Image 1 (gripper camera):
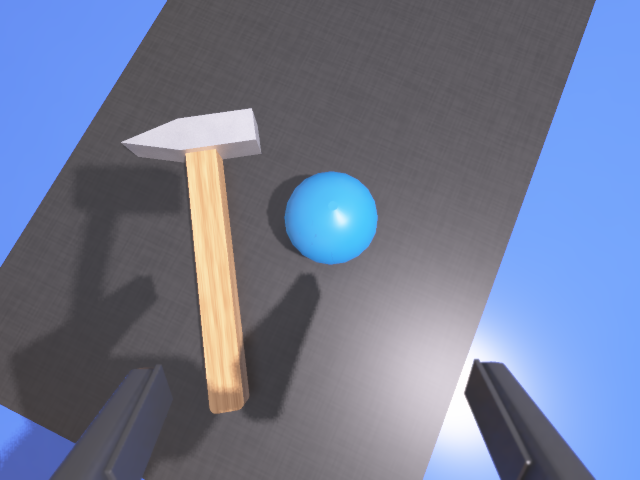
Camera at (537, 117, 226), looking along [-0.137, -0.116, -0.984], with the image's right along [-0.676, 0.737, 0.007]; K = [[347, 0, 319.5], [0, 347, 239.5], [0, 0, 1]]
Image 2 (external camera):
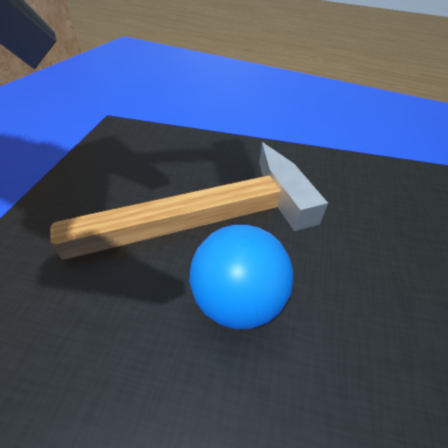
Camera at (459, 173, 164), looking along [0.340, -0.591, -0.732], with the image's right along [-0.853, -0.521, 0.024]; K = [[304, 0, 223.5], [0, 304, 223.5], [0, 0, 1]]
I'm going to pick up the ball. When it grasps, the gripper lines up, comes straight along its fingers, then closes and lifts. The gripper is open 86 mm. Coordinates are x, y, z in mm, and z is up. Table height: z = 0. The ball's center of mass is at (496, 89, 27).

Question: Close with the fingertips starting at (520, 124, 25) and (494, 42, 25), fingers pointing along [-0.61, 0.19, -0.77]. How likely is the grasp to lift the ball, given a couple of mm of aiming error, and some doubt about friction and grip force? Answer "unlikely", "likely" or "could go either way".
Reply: could go either way
